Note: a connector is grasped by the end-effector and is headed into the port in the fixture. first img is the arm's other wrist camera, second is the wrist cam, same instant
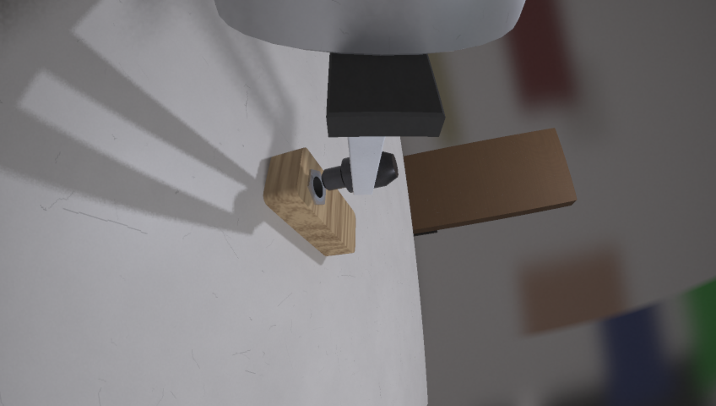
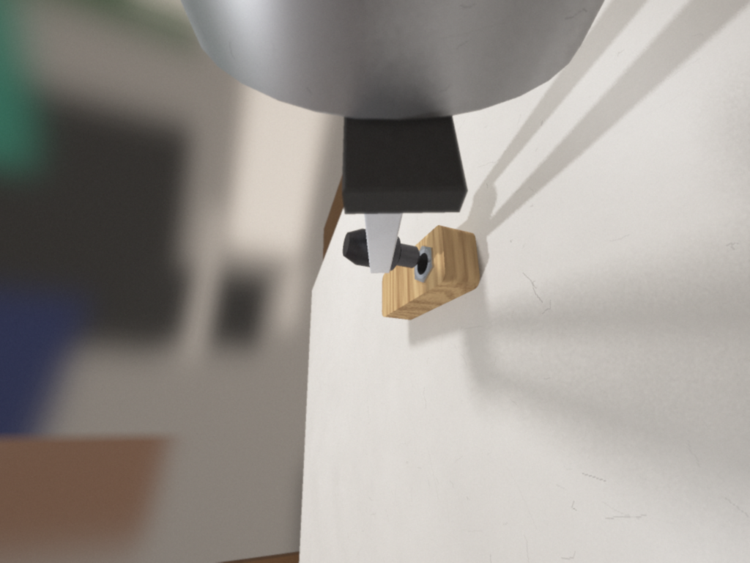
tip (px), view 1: [324, 180]
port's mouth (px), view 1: [318, 187]
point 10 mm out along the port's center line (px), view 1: [334, 183]
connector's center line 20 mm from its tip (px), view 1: [358, 173]
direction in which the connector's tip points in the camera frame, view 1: [-0.94, 0.17, 0.30]
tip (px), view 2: [416, 257]
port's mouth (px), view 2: [422, 263]
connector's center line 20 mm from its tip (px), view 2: [382, 251]
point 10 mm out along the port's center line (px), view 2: [406, 260]
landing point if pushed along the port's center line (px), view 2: [426, 259]
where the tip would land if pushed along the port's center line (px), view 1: [314, 182]

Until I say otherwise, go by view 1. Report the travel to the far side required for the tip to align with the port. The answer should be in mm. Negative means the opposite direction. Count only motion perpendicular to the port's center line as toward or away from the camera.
+4.1

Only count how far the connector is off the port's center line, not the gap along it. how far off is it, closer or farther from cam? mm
closer, 4.1 mm
